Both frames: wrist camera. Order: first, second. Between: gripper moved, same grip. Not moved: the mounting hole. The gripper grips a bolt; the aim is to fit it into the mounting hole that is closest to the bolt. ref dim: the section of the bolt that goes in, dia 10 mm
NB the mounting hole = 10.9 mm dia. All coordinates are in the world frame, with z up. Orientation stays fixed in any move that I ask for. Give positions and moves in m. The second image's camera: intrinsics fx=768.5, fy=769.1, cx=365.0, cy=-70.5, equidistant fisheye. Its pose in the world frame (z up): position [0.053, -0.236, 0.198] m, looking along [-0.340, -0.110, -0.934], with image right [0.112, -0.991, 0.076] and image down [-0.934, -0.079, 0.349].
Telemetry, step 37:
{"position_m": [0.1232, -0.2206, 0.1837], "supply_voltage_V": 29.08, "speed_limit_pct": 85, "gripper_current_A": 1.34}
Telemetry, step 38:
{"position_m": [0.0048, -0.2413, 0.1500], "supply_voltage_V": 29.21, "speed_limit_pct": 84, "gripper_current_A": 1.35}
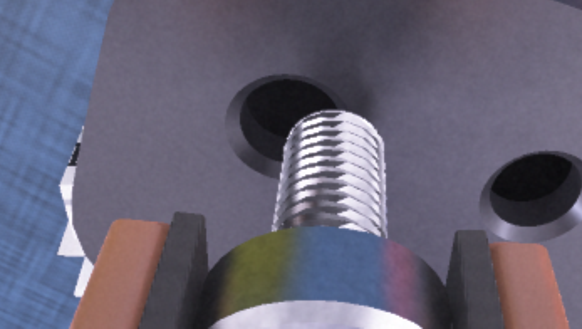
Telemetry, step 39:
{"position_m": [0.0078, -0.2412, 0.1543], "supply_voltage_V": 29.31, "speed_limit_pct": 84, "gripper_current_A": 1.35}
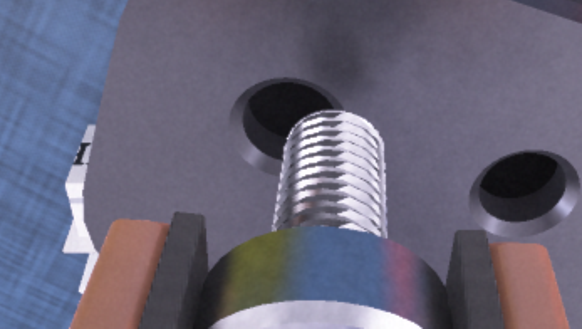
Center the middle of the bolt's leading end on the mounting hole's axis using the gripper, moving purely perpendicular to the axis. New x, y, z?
[0.0037, -0.2362, 0.1540]
